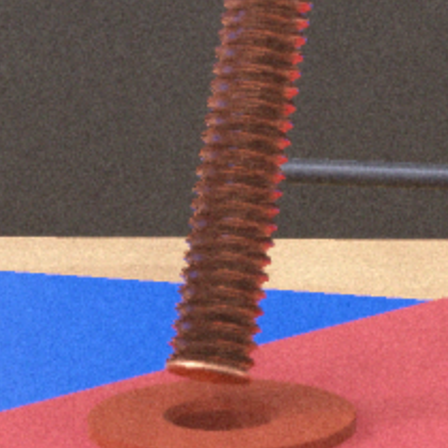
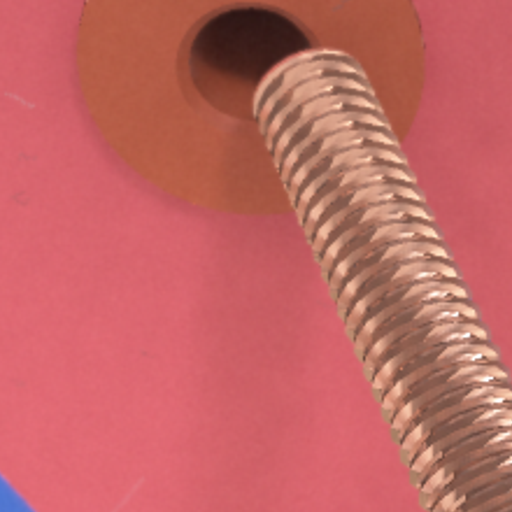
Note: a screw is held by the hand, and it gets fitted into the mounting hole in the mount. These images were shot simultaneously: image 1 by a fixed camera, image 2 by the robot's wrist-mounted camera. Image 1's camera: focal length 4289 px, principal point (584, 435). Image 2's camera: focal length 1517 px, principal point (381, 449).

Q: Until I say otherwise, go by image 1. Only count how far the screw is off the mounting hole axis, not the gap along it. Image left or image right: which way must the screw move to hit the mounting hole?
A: Image right
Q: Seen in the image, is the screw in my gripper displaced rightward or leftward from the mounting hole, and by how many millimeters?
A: Leftward, 1 mm
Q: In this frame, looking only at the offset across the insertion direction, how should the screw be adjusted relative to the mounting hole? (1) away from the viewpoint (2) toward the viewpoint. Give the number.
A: 2
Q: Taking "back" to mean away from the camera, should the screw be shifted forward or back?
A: forward
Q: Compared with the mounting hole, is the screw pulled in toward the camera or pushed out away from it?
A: Pushed out
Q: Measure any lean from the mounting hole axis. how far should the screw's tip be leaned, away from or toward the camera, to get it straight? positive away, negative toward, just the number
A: +24°
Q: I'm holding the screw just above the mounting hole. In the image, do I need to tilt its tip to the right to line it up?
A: Yes
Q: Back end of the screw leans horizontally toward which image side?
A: Right
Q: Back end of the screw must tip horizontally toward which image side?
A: Left
